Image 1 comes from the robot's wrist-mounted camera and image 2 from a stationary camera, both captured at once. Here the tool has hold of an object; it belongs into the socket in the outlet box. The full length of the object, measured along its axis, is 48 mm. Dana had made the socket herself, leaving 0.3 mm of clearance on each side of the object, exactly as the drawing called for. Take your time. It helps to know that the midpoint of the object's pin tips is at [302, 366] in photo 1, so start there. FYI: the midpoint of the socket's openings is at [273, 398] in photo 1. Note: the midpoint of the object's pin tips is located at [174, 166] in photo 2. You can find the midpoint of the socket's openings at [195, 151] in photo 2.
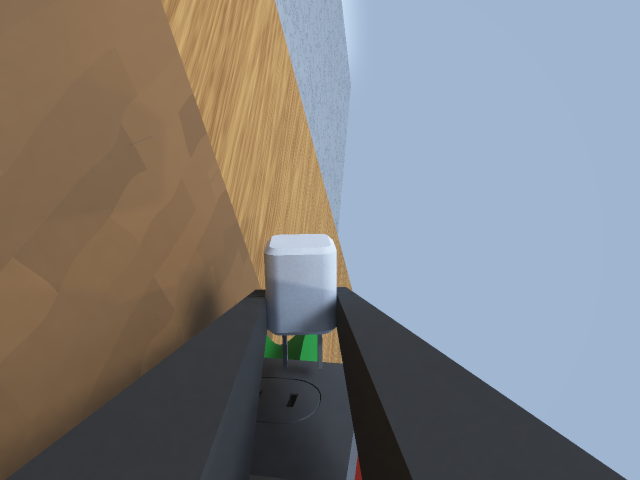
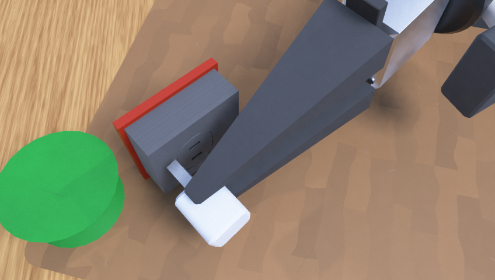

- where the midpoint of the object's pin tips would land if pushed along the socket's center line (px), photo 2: [171, 162]
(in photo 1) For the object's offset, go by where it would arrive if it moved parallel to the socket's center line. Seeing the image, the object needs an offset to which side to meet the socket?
The left
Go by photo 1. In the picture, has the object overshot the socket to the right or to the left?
It has overshot to the right.
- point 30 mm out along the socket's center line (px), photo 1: [269, 315]
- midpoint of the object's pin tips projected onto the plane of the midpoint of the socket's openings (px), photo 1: [303, 374]
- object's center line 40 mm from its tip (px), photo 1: [300, 262]
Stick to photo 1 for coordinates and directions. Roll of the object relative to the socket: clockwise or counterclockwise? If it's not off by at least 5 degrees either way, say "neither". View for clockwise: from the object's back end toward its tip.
counterclockwise
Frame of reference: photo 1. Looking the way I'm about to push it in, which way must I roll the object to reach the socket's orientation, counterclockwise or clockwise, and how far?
Clockwise, 13°.
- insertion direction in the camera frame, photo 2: [-0.68, -0.65, 0.35]
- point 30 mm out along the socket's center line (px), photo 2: [229, 186]
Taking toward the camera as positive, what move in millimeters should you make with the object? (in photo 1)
14.0 mm
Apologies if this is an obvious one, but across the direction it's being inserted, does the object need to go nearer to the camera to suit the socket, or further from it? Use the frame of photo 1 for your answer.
nearer
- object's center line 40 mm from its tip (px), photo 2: [222, 219]
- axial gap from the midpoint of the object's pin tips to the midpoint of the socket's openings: 3.1 mm
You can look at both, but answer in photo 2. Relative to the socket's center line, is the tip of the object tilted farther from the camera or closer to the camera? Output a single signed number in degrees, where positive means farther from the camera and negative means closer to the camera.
0
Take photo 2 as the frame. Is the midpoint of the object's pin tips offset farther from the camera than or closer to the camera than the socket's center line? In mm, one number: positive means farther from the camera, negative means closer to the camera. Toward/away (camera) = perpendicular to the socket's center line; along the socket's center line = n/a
-10.0
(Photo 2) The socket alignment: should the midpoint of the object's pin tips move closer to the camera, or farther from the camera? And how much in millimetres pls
farther, 10.0 mm
